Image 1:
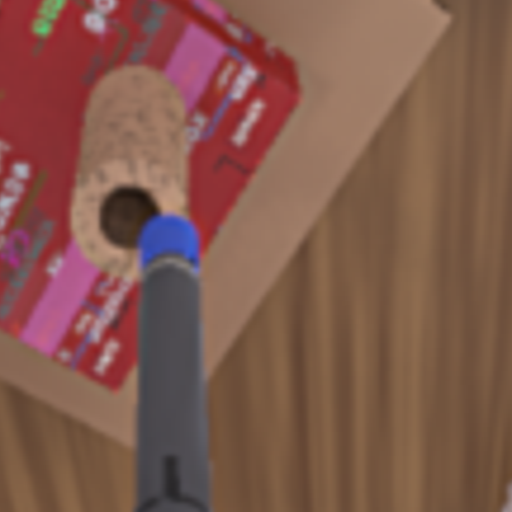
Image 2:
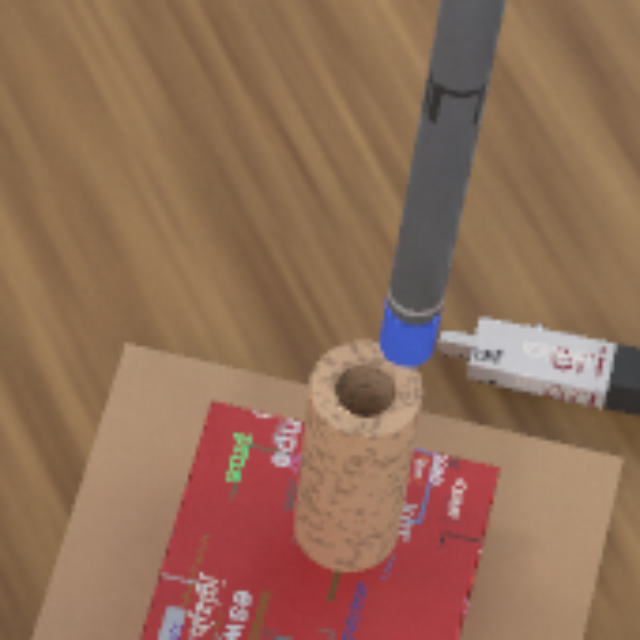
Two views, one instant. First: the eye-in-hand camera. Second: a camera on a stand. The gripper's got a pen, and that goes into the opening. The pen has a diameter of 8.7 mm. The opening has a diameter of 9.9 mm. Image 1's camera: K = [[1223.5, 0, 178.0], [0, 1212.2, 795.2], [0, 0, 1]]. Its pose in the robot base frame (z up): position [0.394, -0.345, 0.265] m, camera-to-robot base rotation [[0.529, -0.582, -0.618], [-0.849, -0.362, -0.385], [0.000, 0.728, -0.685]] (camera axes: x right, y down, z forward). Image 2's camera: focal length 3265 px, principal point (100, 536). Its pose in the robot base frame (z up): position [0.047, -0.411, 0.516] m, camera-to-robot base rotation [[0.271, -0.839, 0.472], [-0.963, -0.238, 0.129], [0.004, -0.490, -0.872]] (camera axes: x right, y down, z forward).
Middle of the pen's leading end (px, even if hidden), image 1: (169, 241)
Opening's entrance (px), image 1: (129, 221)
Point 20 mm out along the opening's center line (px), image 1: (126, 277)
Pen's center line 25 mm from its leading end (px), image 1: (170, 320)
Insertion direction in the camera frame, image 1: [0.00, -0.73, 0.69]
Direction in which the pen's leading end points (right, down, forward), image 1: [-0.01, -0.74, 0.67]
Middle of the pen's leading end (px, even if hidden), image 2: (405, 346)
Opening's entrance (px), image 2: (366, 388)
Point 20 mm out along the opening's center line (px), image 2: (375, 320)
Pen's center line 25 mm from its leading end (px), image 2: (422, 260)
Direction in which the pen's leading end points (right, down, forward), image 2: [-0.02, 0.47, 0.88]
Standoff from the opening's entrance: 8.9 mm
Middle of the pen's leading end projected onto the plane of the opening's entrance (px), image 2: (401, 376)
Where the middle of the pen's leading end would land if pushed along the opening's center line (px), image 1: (169, 217)
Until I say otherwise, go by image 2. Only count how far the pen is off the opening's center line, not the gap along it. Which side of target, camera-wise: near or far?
Far.
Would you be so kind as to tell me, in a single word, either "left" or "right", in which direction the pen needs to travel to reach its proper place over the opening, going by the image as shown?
left
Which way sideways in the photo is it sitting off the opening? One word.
right
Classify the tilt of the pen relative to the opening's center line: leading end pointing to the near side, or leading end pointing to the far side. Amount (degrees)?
1 deg to the far side
